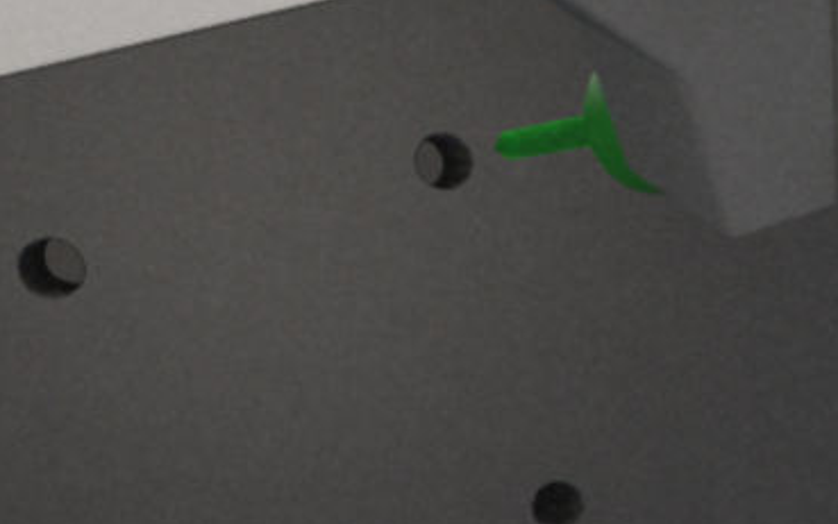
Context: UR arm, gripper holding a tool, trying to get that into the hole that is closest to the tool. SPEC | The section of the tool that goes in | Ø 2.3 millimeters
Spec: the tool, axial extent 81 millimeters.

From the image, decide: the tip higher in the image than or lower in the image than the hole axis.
higher
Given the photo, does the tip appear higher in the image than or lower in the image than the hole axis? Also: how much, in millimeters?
higher, 1.1 mm
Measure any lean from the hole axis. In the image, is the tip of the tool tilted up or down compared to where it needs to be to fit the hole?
down
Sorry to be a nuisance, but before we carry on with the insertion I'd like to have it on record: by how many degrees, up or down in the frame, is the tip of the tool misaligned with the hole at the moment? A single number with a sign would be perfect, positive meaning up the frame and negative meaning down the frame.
-3°
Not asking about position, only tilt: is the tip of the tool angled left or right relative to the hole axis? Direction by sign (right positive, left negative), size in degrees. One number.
-12
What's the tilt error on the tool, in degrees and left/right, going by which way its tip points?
12° left
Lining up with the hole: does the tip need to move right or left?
left
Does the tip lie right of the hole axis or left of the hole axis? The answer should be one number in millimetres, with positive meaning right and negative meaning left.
+3.6
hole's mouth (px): (444, 161)
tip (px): (495, 148)
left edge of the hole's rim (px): (416, 161)
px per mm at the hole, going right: 12.1
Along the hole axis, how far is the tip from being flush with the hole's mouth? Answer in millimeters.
Can't tell exactly from nearly end-on: probably 0 to 15 mm. A look from the side would help.
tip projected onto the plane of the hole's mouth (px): (486, 149)
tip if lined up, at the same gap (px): (451, 161)
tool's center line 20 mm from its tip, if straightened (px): (539, 143)
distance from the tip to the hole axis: 3.8 mm
